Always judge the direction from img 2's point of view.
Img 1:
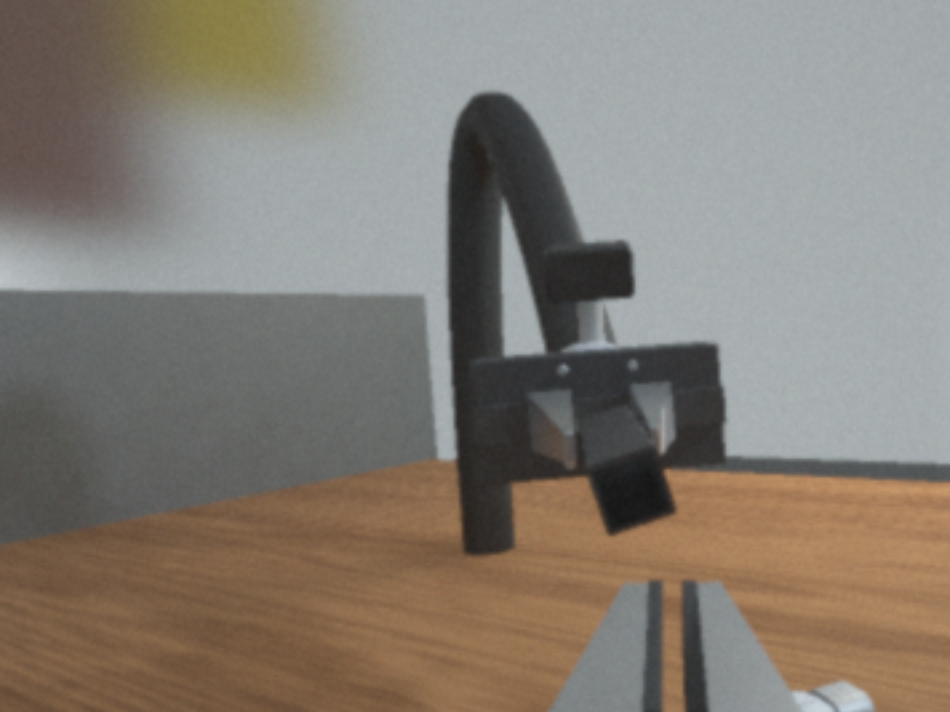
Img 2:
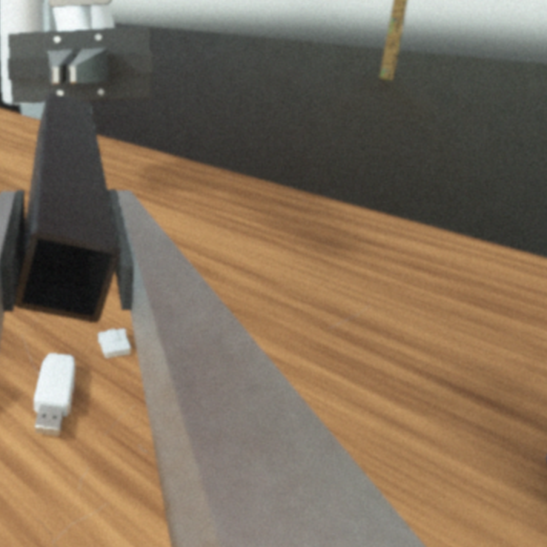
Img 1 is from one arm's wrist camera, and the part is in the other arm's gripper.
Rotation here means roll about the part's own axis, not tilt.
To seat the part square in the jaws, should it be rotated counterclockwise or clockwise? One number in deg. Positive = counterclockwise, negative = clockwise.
14
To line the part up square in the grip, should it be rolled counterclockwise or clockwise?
Counterclockwise
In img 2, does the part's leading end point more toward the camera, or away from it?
Away
